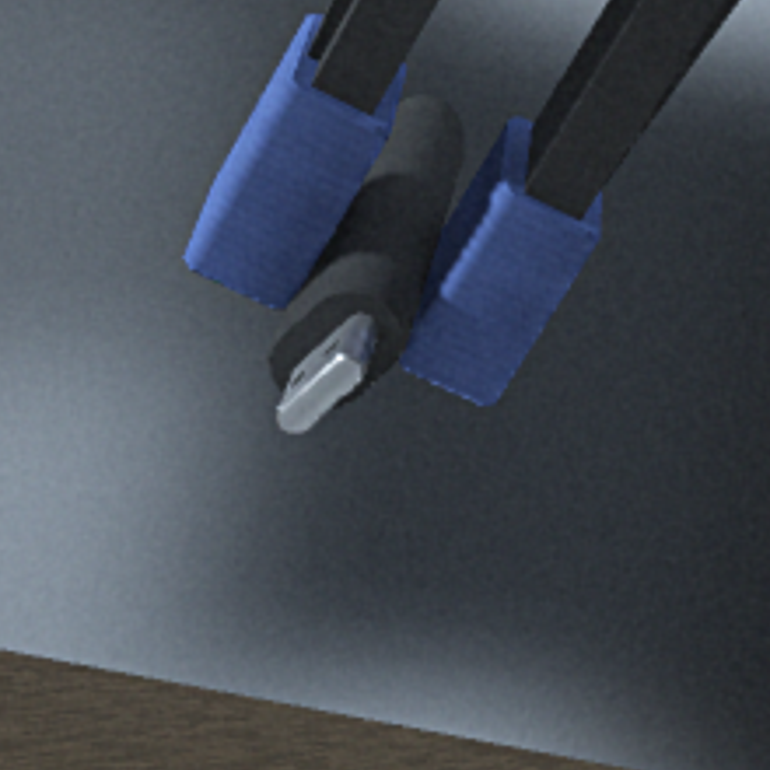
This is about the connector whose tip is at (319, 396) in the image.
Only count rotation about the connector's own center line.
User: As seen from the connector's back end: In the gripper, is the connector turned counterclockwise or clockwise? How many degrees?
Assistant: 15° counterclockwise
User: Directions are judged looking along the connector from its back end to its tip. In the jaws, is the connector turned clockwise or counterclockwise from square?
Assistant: counterclockwise
